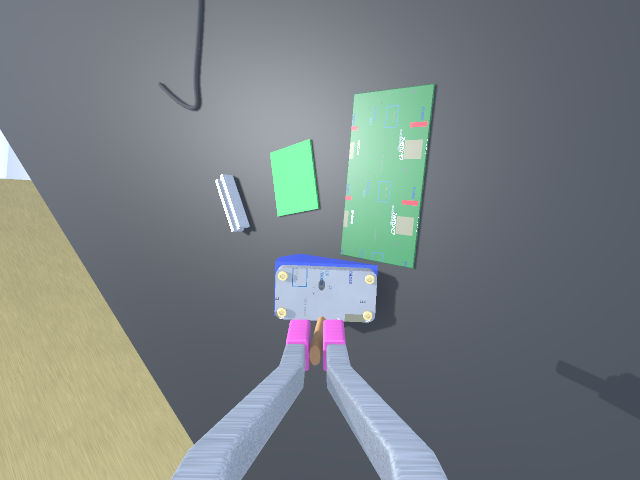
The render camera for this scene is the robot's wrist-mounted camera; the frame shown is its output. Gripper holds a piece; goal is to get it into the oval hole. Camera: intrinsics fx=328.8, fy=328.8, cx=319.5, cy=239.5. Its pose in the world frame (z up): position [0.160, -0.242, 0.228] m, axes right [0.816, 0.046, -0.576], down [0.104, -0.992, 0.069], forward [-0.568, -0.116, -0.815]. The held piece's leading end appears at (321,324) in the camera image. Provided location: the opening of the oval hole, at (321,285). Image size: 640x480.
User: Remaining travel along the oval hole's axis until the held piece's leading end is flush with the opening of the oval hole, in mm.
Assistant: Can't tell exactly from nearly end-on: about 72 to 97 mm. A side view would settle it.
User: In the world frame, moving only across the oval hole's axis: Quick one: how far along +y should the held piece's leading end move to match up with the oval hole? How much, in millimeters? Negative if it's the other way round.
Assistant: -4
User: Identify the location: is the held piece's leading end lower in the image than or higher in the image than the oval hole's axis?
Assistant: higher
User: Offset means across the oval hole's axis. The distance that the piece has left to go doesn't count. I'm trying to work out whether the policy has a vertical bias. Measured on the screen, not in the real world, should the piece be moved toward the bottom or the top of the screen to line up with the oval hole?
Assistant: Bottom
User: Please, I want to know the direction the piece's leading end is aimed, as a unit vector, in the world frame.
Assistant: [-0.49, 0.04, -0.87]
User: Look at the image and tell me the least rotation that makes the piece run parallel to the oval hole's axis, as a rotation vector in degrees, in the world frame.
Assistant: [-2, 5, 2]
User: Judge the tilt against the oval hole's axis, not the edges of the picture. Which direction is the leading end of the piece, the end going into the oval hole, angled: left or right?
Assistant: right
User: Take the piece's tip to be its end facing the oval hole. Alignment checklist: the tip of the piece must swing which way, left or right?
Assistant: left
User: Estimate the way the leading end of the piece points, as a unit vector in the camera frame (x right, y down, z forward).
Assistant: [0.10, -0.15, 0.98]
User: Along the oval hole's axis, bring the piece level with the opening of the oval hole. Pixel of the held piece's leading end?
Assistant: (321,280)
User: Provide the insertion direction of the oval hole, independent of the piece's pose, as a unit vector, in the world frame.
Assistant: [-0.57, -0.01, -0.82]
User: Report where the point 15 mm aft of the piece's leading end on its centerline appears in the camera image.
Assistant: (318,338)
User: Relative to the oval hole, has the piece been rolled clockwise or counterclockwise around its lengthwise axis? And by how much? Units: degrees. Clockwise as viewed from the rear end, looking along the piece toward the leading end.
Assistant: 2° counterclockwise
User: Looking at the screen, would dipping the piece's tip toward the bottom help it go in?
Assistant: Yes
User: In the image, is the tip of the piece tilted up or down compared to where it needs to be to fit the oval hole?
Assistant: up
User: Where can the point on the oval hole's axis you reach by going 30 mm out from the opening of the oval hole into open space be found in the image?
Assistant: (321,296)
